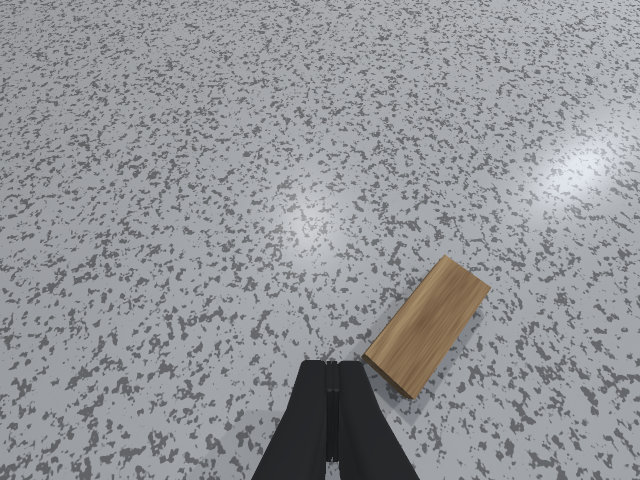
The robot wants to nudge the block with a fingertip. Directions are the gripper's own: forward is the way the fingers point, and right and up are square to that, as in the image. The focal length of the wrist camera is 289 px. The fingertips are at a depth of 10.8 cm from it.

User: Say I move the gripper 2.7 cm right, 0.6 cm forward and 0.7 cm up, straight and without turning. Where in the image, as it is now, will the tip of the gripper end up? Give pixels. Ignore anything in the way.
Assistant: (402, 365)

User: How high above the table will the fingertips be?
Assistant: 0.9 cm

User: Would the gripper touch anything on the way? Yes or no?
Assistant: Yes

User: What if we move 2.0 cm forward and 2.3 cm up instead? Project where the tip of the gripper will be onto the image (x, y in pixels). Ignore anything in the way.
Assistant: (331, 314)
